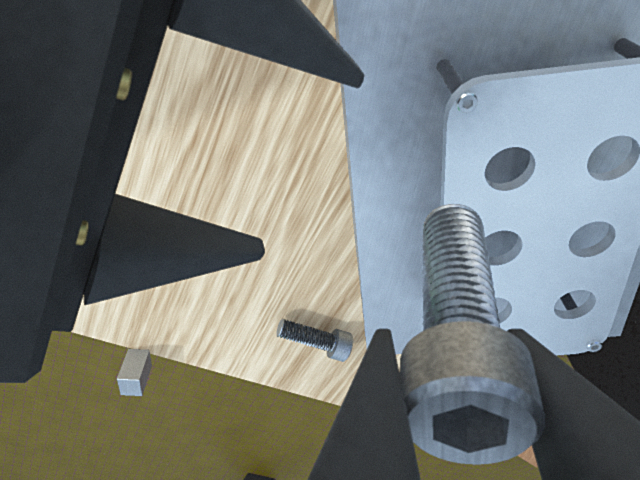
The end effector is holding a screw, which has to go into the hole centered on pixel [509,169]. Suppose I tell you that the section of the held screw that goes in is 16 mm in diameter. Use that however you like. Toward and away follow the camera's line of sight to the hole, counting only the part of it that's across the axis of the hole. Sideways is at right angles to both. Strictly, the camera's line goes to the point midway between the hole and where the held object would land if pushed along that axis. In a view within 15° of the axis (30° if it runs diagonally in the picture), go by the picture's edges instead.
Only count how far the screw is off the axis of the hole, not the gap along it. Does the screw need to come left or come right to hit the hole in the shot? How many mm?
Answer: Right, 21.7 mm
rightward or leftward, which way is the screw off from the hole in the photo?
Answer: leftward
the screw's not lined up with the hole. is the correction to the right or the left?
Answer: to the right
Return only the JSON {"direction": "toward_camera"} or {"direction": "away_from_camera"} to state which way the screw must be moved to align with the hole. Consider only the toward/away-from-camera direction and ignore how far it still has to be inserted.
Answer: {"direction": "away_from_camera"}
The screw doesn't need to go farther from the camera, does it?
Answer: Yes, it does.
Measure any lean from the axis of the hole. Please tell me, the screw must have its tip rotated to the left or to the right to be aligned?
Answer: To the left.
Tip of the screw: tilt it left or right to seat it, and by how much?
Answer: Left by 8.3°
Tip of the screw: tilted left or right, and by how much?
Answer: Right by 8.3°
